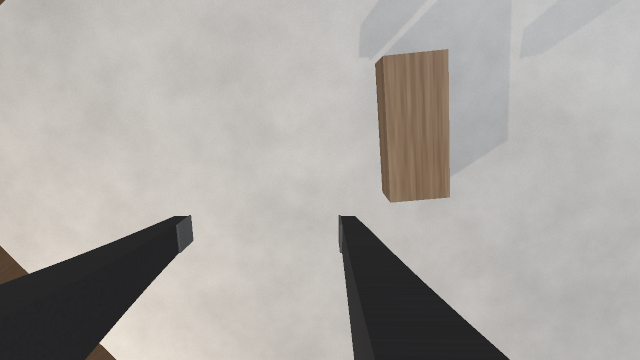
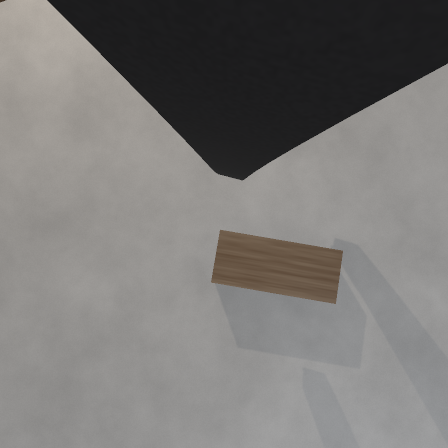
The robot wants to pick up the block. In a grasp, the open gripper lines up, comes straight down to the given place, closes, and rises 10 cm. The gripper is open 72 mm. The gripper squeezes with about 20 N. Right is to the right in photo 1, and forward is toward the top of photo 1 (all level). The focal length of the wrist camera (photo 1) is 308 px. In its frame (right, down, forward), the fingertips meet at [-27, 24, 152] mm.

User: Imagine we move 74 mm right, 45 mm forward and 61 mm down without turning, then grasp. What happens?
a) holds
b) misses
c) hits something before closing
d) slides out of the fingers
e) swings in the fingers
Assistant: a

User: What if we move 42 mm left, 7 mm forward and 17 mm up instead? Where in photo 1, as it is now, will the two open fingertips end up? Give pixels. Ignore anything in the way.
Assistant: [80, 225] and [244, 225]

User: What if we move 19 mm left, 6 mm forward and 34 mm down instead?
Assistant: [183, 197] and [304, 197]

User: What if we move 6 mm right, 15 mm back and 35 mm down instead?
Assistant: [227, 231] and [344, 231]

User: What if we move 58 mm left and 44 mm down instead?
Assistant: [130, 203] and [243, 202]
